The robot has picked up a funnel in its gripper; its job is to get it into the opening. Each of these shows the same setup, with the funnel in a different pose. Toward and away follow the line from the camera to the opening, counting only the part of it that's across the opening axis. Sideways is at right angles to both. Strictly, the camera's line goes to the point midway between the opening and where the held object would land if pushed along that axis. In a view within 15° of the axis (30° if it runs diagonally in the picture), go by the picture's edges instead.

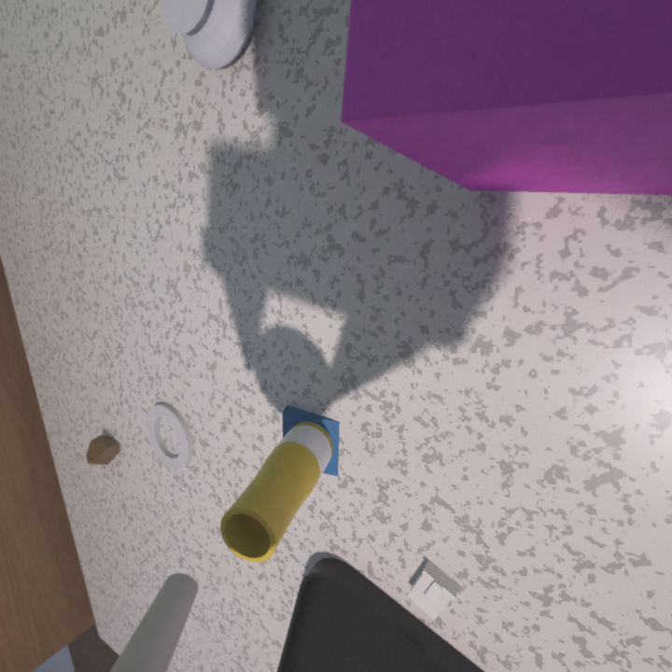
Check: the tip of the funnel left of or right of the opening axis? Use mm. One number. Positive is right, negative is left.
-8.0
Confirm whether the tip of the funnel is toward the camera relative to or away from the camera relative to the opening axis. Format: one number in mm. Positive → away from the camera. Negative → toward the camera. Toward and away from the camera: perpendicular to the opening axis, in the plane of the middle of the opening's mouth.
+5.9
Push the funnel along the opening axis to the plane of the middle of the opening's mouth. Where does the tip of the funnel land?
(224, 531)
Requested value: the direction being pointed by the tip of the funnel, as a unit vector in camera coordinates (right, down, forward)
[0.05, -0.26, 0.96]

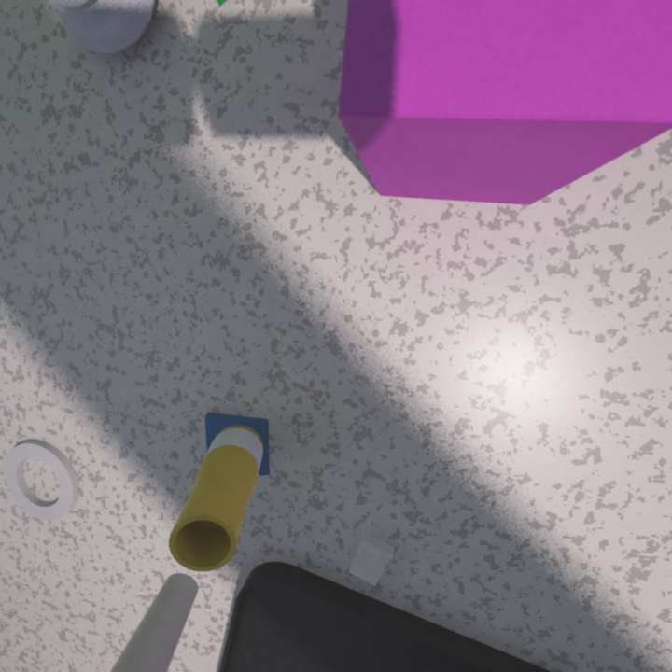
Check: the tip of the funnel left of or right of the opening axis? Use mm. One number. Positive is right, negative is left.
-1.6
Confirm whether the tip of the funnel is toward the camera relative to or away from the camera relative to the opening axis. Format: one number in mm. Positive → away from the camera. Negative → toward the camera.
+5.8
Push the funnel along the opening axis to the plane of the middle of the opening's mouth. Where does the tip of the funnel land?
(193, 556)
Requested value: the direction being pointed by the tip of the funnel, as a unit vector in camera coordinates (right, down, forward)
[0.05, -0.26, 0.96]

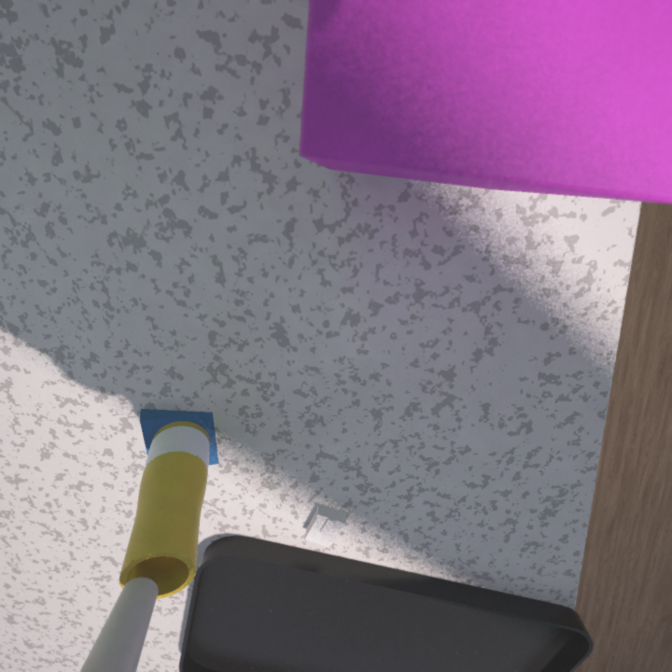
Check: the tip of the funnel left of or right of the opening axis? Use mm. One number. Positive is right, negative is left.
-4.6
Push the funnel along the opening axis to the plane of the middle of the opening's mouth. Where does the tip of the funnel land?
(143, 579)
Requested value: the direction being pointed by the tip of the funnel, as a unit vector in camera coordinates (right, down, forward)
[-0.18, -0.17, 0.97]

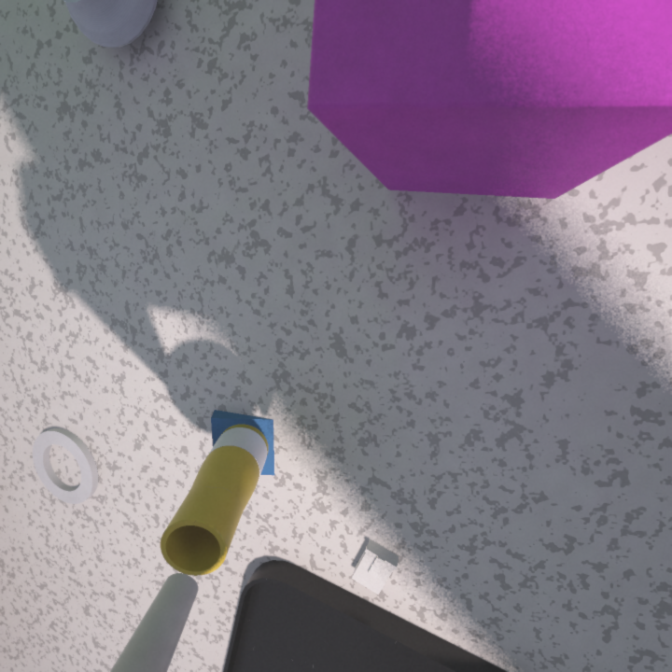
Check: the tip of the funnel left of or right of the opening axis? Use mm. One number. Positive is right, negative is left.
+2.1
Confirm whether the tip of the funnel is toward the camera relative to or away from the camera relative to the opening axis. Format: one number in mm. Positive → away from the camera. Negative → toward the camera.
+2.9
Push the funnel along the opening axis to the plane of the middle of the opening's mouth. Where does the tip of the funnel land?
(195, 557)
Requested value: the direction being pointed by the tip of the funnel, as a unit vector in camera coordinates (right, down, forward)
[0.05, -0.26, 0.96]

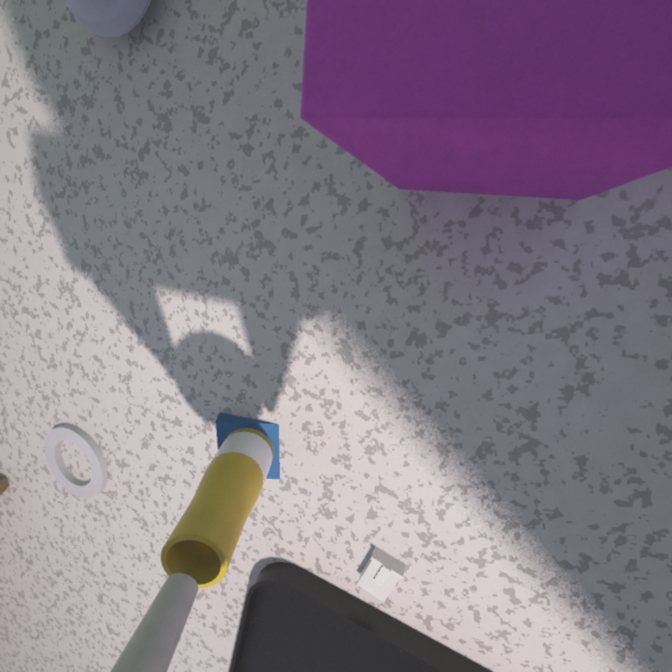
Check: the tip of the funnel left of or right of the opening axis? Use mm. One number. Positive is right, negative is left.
0.0
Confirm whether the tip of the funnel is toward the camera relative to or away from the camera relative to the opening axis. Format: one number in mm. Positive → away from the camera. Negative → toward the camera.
0.0
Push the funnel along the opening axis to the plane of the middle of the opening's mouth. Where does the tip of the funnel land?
(193, 562)
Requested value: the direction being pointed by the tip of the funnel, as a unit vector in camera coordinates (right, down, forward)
[0.05, -0.26, 0.96]

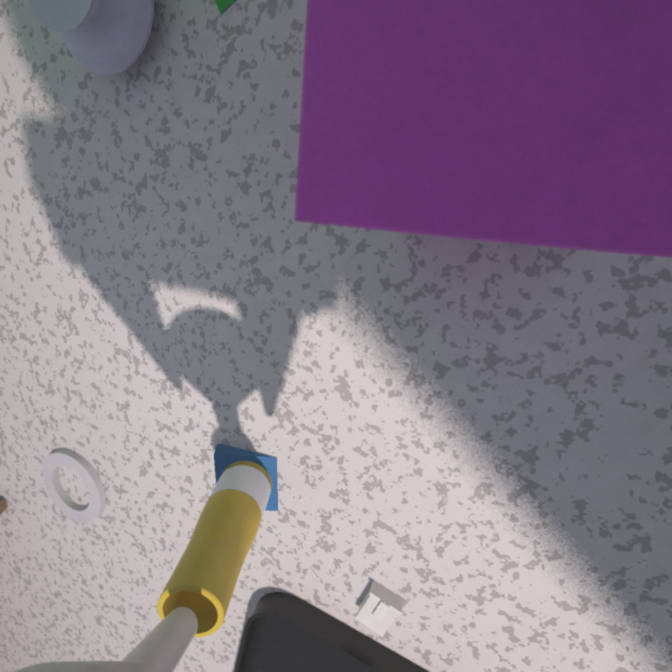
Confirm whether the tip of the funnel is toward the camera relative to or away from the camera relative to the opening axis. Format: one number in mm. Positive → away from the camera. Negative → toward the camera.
-3.6
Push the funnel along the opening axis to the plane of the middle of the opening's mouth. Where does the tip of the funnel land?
(190, 604)
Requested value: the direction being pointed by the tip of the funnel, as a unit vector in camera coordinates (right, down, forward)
[0.03, 0.20, 0.98]

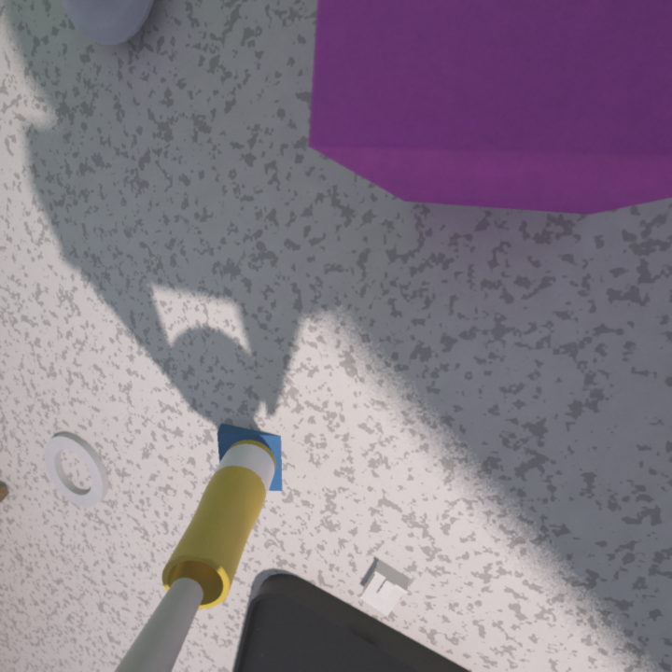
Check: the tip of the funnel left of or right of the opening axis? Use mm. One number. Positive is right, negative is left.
-1.3
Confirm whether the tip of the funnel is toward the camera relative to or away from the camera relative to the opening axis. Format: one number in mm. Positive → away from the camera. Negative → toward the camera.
-2.5
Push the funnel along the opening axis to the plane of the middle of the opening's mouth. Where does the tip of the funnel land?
(194, 576)
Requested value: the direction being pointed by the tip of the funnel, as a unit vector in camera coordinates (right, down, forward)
[0.07, -0.19, 0.98]
